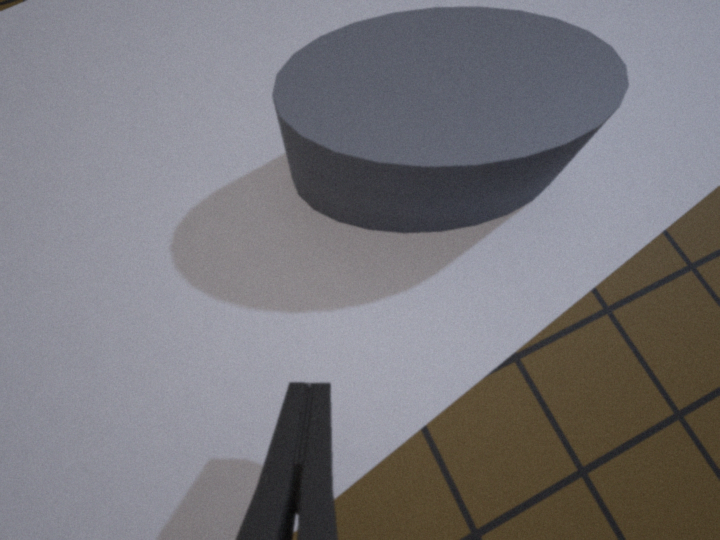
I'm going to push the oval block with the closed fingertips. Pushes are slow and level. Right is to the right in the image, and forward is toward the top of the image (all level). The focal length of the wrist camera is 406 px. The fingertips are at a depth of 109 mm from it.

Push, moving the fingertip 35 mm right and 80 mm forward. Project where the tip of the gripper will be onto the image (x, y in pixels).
[425, 153]

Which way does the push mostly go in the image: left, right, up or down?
up

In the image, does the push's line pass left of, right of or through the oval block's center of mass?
Through it

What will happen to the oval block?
It slides along with almost no turn.

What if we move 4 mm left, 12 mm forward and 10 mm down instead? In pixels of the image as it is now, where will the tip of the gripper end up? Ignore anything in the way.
[301, 364]

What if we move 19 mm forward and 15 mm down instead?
[317, 342]

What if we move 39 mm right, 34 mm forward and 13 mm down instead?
[437, 298]

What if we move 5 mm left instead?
[292, 406]

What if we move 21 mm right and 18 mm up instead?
[395, 405]
